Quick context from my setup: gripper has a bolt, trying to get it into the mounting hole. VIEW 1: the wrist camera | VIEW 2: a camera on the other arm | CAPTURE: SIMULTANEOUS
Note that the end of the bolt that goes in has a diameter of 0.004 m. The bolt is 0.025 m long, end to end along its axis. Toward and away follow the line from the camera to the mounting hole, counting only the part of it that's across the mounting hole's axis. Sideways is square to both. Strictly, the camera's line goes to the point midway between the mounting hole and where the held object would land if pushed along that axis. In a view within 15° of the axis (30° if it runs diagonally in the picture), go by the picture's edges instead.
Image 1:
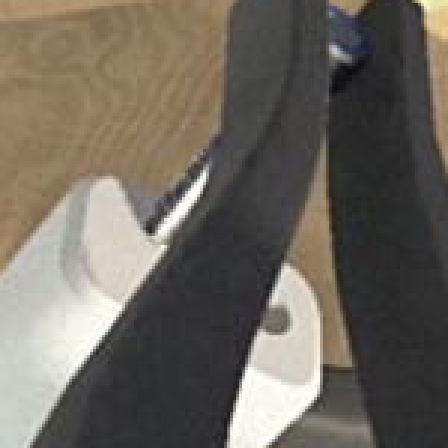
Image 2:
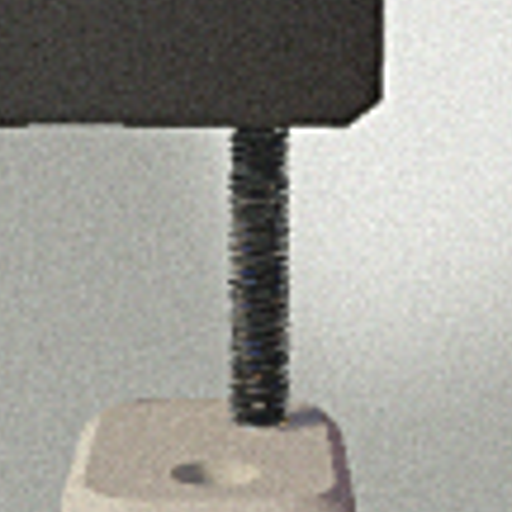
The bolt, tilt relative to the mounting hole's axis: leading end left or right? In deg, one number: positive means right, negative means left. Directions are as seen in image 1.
0
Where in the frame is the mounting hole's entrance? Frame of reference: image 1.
(265, 309)
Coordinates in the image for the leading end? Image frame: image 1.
(161, 232)
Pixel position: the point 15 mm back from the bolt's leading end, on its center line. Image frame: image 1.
(265, 115)
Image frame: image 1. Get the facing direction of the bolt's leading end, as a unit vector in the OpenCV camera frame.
[-0.58, 0.67, 0.47]
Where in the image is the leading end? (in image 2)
(259, 423)
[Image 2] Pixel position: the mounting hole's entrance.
(214, 473)
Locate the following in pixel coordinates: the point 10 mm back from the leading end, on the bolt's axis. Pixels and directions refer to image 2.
(259, 259)
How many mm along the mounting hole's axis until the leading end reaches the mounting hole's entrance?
0.2 mm
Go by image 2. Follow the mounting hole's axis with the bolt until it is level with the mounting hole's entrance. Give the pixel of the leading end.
(259, 425)
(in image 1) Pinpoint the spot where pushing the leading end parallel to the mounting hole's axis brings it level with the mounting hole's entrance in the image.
(160, 233)
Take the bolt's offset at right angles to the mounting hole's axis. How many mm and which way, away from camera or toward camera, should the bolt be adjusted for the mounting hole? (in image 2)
10.4 mm toward the camera.
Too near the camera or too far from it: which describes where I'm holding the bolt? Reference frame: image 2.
Too far from it.
